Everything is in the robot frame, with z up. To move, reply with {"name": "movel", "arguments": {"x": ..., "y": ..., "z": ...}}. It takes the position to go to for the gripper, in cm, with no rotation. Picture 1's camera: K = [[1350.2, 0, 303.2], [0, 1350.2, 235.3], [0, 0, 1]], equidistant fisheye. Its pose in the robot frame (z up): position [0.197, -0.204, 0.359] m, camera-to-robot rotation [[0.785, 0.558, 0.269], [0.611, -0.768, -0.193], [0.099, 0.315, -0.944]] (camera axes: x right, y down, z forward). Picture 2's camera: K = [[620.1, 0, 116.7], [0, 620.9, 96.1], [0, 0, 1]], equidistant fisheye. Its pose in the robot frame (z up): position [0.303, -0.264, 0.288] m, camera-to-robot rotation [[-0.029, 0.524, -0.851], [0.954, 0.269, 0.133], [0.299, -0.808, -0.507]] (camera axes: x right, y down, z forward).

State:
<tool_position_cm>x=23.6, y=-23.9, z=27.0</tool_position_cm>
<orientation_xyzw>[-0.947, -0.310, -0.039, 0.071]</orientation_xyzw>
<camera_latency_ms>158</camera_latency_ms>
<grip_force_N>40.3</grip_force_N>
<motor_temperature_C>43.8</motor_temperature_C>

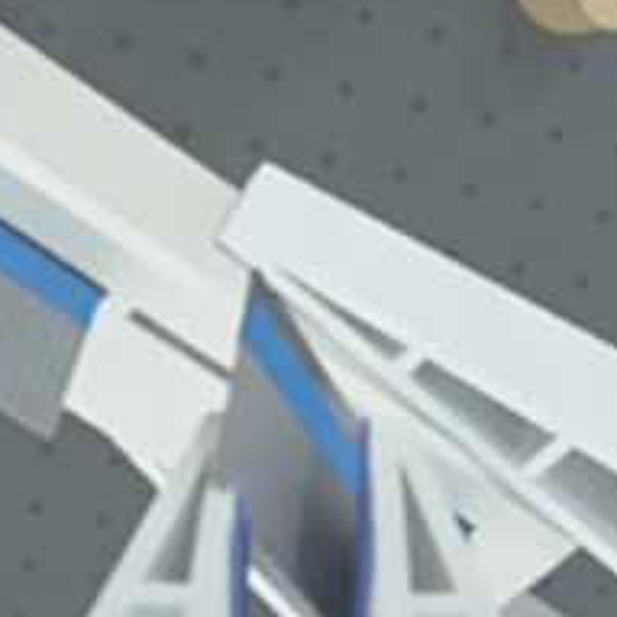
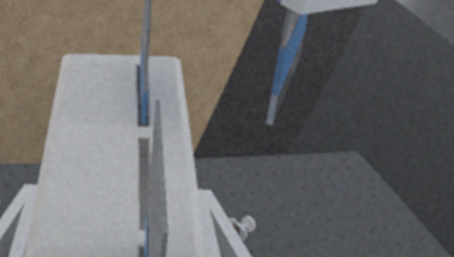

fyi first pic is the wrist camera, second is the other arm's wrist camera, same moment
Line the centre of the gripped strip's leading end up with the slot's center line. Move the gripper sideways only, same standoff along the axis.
{"name": "movel", "arguments": {"x": 23.6, "y": -25.6, "z": 26.5}}
